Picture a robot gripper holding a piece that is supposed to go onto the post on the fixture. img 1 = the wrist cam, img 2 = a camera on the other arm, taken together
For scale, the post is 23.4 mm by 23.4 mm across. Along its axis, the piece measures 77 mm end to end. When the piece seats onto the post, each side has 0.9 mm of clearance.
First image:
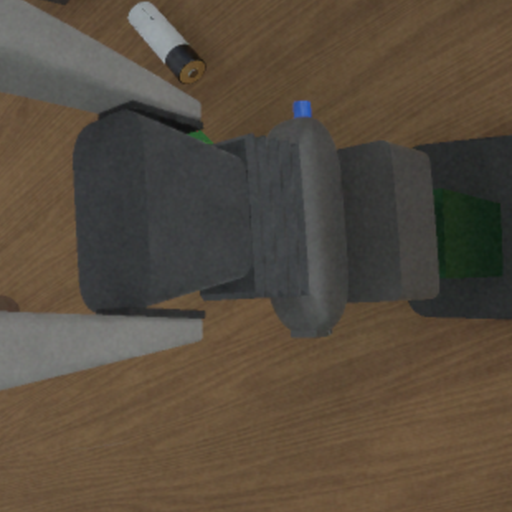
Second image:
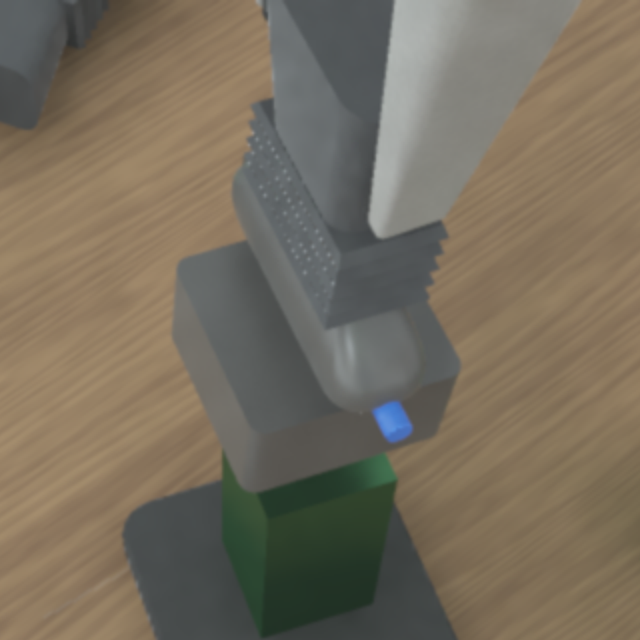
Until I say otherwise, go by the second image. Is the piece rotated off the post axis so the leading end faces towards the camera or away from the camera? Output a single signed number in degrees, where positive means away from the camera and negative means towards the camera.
-1.2
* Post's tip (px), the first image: (404, 235)

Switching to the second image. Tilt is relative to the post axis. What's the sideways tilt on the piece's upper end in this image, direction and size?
Right, 4.0°
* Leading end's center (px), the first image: (374, 230)
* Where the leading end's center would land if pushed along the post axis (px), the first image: (412, 233)

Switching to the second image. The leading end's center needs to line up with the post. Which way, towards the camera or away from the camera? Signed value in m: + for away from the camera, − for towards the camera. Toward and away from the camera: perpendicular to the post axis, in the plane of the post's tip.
0.001

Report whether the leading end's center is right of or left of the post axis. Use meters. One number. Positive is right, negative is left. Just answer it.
-0.002

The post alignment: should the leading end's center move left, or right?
Right
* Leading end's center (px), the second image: (302, 380)
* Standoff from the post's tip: 0.021 m
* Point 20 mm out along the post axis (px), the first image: (369, 232)

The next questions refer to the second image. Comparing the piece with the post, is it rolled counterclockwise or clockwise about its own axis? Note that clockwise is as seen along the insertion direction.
Counterclockwise

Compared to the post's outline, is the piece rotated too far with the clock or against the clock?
against

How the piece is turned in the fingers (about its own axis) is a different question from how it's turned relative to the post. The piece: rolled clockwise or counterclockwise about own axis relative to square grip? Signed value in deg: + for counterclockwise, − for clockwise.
-0.3
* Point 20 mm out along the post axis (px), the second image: (314, 380)
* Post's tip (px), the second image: (308, 443)
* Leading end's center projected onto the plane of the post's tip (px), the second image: (297, 448)
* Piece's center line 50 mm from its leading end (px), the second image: (346, 171)
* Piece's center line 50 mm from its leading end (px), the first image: (229, 219)
